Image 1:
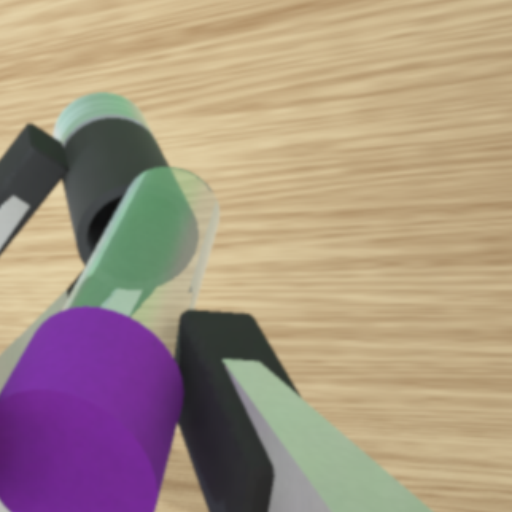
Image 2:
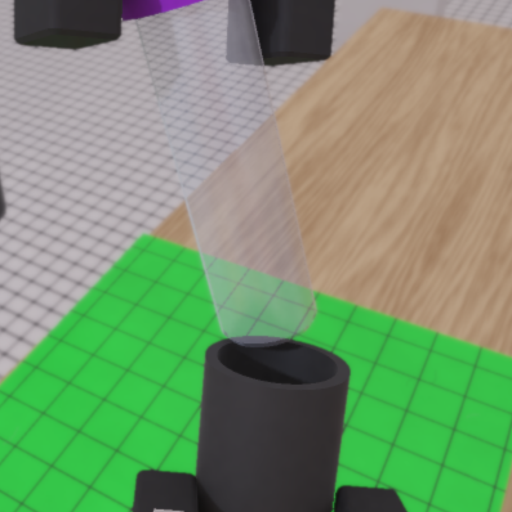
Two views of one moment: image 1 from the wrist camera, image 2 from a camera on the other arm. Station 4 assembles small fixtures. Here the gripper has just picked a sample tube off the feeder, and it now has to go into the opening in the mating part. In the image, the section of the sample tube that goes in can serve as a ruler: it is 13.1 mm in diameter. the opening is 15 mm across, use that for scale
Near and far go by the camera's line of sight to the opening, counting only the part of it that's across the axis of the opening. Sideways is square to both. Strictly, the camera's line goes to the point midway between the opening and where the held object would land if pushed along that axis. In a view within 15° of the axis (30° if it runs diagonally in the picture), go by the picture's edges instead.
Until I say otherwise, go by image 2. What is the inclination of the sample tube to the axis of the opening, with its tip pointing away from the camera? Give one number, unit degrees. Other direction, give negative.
14

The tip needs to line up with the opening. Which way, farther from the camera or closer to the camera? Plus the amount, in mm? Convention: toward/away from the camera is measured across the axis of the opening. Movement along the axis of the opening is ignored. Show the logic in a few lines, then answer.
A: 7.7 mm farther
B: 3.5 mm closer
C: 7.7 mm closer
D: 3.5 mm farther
Image 2: tip at x=269, y=323, opening at x=276, y=360
Image 1: tip at x=172, y=206, opening at x=137, y=238
Let g be the gap along the axis, d the offset away from image 2's camera, and s the offset to the right in image 2
s ≈ -1.4 mm
In image 2 it looks 4.8 mm out along the axis: 0.94 g + 0.35 d = 4.8
In image 1 it looks 6.3 mm across the axis (right is positive): 0.9 d + 0.43 s = 6.3
Solving: g = 2.3 mm, d = 7.7 mm
Answer: C

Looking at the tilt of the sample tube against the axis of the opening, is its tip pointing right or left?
Right
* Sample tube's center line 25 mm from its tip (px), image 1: x=138, y=290
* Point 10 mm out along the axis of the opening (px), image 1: x=150, y=274
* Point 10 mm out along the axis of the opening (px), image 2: x=284, y=283
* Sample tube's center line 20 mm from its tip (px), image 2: x=235, y=187
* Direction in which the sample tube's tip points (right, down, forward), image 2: [0.28, 0.88, 0.37]
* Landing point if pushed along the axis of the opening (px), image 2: x=267, y=339
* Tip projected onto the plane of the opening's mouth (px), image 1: x=169, y=199

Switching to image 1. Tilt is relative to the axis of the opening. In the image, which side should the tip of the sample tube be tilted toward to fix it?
Left

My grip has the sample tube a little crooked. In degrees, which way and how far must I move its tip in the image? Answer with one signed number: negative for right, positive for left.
19°
